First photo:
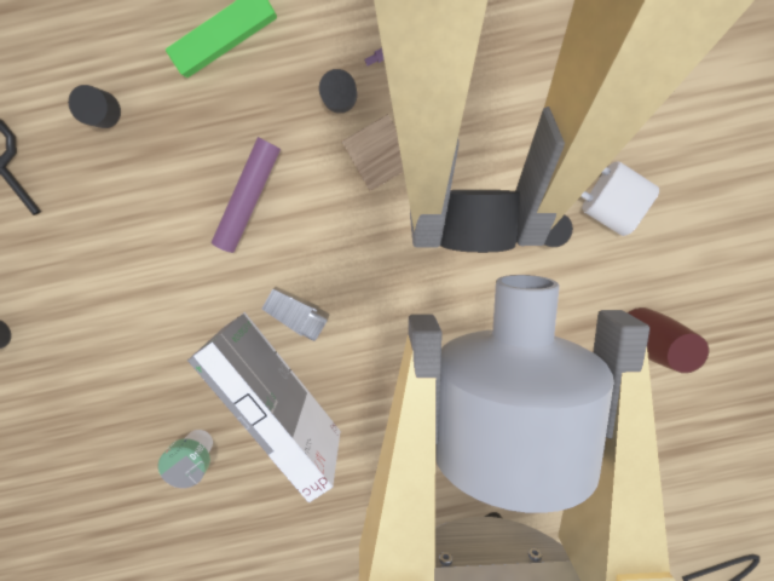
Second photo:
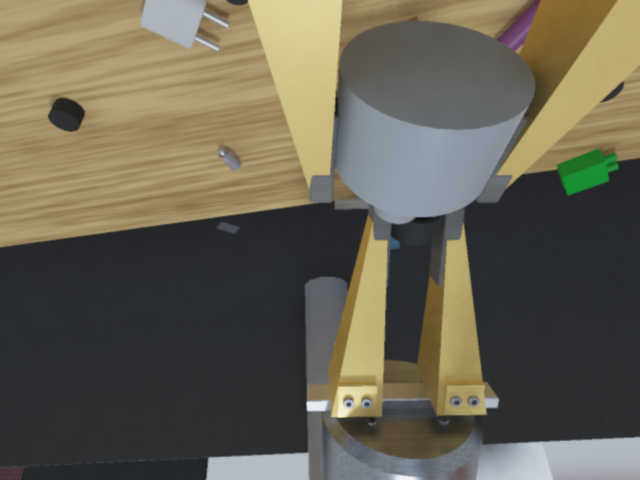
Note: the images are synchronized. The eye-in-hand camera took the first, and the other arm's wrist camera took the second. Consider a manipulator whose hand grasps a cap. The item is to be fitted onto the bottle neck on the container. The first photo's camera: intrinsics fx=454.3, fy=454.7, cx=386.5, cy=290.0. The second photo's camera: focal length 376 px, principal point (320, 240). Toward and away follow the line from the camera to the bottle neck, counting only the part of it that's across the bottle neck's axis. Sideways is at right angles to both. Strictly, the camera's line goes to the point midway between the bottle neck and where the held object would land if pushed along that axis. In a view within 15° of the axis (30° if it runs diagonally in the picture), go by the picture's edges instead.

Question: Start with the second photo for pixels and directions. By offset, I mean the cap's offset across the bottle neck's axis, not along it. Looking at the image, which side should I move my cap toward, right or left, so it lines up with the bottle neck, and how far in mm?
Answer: Left, 8.1 mm

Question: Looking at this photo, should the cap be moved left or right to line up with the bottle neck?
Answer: It should be moved left.

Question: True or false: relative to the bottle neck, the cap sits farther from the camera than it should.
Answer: True
